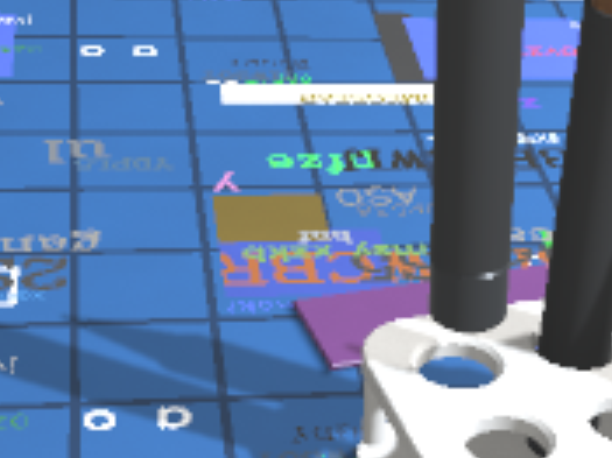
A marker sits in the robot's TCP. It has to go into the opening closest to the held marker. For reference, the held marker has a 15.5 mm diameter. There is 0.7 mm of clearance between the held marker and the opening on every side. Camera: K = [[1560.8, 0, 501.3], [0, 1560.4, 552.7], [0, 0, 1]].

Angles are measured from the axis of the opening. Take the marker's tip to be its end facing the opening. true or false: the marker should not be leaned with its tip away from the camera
false
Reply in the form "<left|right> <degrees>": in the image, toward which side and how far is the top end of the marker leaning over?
left 3
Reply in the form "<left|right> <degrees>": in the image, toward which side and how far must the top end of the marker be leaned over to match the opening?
right 3
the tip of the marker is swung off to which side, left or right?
right
